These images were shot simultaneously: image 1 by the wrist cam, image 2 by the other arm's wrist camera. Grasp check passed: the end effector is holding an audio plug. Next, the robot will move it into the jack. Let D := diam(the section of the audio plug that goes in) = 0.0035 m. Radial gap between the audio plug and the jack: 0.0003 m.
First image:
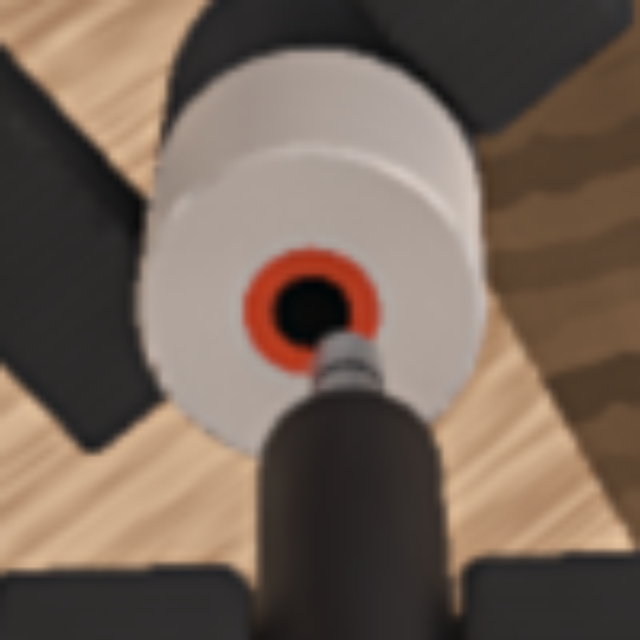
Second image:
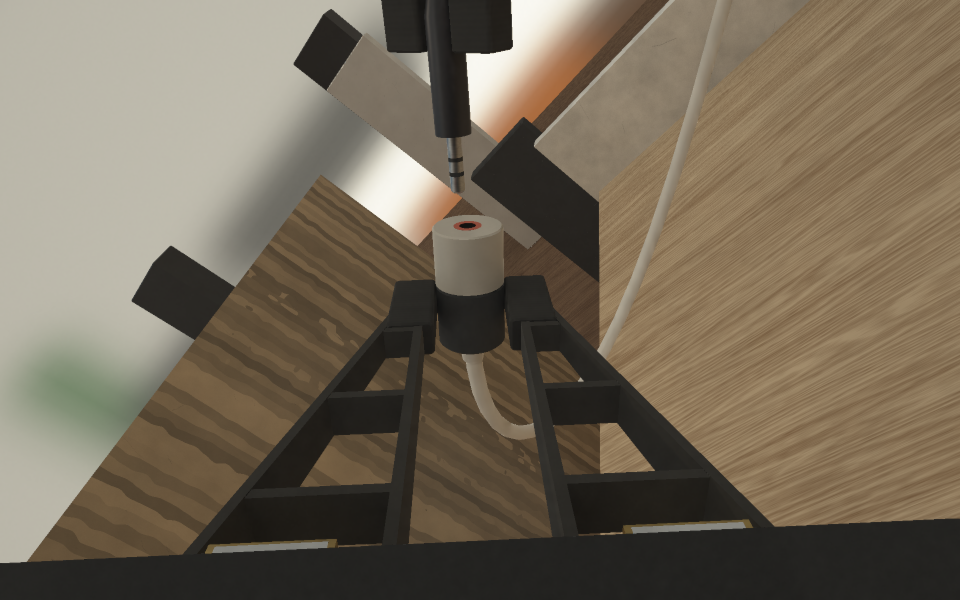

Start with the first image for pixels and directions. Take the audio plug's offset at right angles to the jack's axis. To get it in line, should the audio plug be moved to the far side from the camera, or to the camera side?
To the far side from the camera, 0.8 mm.
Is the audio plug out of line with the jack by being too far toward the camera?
Yes
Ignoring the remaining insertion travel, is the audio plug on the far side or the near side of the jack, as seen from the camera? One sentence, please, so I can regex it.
It is on the near side.
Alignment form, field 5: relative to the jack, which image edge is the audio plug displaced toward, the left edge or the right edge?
Right edge
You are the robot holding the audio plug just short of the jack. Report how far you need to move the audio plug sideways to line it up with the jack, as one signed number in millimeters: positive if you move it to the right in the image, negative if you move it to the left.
-1.8 mm
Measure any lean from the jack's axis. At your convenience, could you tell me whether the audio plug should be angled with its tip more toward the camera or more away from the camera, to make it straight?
Toward
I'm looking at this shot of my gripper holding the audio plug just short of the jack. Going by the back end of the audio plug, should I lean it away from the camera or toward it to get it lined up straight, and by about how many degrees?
Away from the camera, 2°
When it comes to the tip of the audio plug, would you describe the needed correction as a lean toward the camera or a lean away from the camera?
Toward
